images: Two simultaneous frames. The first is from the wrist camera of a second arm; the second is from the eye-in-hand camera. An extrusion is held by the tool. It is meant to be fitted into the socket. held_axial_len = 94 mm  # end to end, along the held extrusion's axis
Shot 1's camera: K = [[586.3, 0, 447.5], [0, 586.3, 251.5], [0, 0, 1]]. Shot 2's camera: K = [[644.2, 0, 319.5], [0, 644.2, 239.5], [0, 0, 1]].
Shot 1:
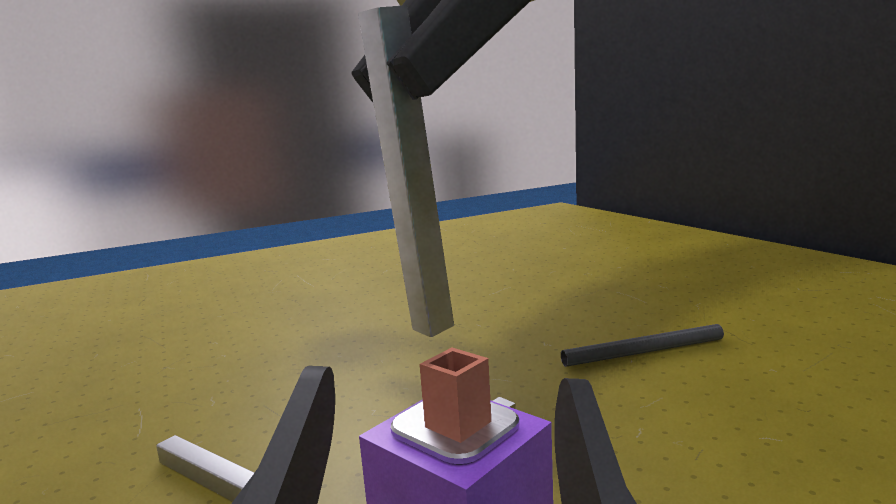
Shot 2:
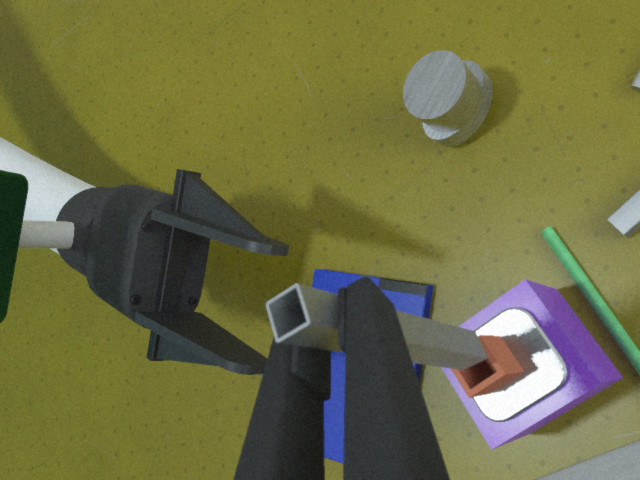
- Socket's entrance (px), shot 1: (453, 361)
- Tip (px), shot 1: (433, 327)
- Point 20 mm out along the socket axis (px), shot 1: (450, 302)
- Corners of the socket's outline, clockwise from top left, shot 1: (428, 363), (452, 350), (479, 358), (455, 372)
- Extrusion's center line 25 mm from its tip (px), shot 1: (421, 253)
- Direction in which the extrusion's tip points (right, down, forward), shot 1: [0.14, 0.94, 0.32]
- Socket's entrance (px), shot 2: (474, 366)
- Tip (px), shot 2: (468, 350)
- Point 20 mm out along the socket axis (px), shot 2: (452, 367)
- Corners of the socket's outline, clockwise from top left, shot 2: (452, 360), (478, 343), (497, 371), (470, 389)
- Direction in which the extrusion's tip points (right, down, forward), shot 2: [0.59, 0.22, 0.77]
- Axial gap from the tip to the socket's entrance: 12 mm
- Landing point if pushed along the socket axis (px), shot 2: (480, 350)
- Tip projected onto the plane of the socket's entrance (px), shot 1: (435, 361)

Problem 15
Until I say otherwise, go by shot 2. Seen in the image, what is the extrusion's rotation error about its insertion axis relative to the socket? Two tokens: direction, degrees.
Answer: clockwise 8

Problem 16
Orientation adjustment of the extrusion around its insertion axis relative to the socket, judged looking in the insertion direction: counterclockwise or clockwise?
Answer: counterclockwise

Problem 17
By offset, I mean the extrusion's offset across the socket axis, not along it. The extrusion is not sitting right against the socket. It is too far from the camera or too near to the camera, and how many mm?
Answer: Too near to the camera, by 3 mm.

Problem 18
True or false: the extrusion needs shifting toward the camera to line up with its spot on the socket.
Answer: False

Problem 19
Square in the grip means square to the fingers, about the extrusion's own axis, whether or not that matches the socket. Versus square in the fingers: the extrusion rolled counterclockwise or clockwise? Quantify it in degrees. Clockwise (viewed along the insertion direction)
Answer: 0°

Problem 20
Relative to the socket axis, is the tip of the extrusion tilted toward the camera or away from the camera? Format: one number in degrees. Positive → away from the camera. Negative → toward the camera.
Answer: -3

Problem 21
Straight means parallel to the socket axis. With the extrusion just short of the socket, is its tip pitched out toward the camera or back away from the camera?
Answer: Out toward the camera

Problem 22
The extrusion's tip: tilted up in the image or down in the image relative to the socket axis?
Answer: Down

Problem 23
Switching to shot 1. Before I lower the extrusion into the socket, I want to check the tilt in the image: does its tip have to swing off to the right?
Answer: No

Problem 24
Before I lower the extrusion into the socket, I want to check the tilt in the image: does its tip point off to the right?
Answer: Yes
